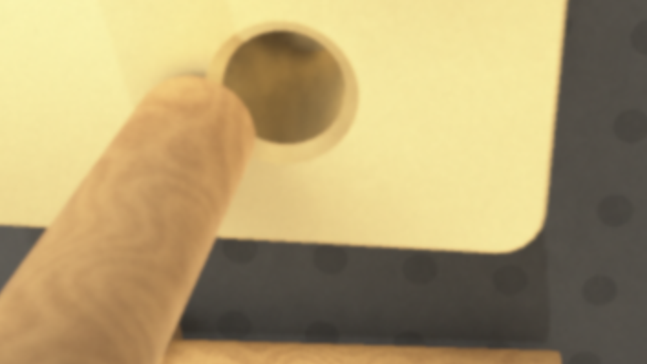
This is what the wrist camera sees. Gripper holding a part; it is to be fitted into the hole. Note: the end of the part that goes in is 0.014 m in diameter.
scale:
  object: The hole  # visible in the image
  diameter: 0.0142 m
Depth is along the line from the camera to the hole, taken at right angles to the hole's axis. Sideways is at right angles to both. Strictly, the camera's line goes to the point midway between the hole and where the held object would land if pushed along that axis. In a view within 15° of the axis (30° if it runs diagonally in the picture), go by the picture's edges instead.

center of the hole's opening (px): [281, 94]
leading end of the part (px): [193, 133]
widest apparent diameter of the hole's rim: 125 px
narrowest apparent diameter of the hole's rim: 114 px
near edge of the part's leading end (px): [214, 81]
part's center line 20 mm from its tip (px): [143, 220]
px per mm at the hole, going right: 8.9
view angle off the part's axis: 29 deg
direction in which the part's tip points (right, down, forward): [0.08, -0.33, 0.94]
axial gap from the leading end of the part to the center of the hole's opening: 2.6 mm
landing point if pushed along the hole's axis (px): [198, 124]
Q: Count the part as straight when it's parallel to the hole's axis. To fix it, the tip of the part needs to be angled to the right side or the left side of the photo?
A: It needs to be angled to the left side.
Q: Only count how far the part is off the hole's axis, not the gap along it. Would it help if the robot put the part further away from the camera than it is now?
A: No
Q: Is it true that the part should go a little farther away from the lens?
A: No
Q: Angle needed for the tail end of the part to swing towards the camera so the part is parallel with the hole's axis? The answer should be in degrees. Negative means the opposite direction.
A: 1
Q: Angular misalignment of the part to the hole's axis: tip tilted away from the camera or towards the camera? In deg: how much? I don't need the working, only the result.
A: 1 deg towards
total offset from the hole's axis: 10.5 mm
